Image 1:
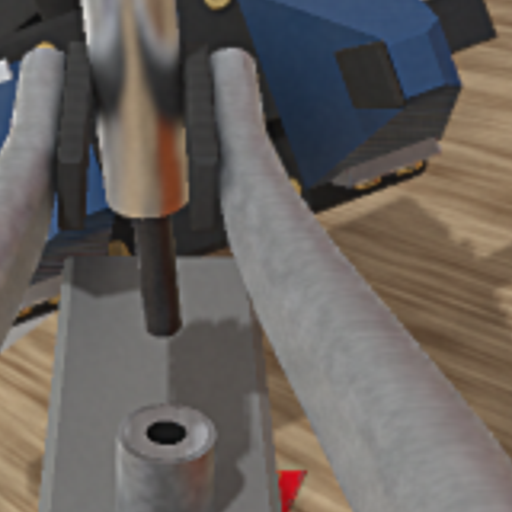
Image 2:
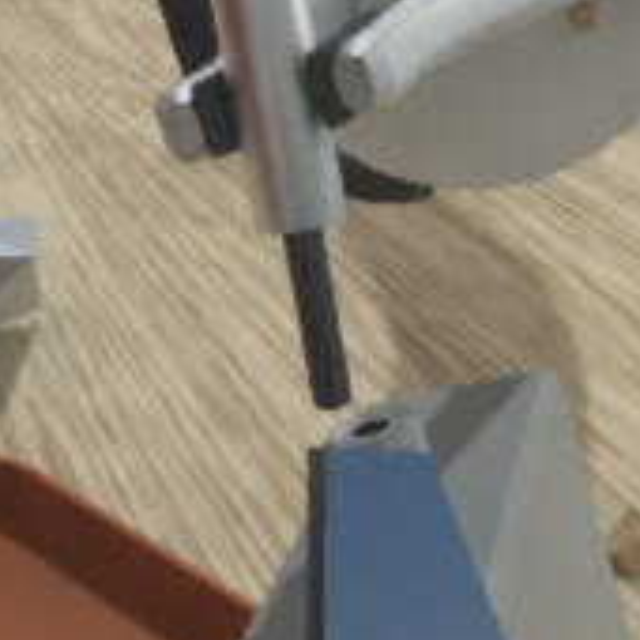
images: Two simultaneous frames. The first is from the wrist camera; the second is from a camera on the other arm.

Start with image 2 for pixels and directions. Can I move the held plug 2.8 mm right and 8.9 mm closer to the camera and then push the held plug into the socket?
Not yet. That move goes the wrong way. Tilt the held plug's tail end 7° left and 5° closer to the camera, pivoting on its tip. Move the held plug 2.8 mm right and 8.9 mm farther from the camera. Then slide it straight in.
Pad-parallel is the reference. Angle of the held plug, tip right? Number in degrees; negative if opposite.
-5
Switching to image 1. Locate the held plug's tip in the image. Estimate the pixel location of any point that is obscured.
[164, 329]
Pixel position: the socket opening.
[166, 433]
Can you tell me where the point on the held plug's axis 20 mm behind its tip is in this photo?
[147, 176]
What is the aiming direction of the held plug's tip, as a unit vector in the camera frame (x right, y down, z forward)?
[0.09, 0.88, 0.47]
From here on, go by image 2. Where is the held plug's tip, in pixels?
[334, 407]
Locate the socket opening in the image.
[370, 428]
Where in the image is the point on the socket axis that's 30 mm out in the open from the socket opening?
[284, 155]
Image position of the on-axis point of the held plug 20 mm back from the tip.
[297, 205]
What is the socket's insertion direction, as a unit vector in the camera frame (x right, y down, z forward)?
[0.29, 0.93, 0.24]
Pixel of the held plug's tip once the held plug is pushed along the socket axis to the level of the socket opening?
[353, 466]
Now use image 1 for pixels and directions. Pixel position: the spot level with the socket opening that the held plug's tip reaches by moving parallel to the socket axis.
[163, 380]
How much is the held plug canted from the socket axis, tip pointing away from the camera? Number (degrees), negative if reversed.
7
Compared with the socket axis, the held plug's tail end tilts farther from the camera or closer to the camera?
closer
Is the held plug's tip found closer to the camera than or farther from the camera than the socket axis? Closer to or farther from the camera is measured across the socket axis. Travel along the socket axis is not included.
farther
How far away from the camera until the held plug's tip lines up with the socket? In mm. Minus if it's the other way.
-9.3
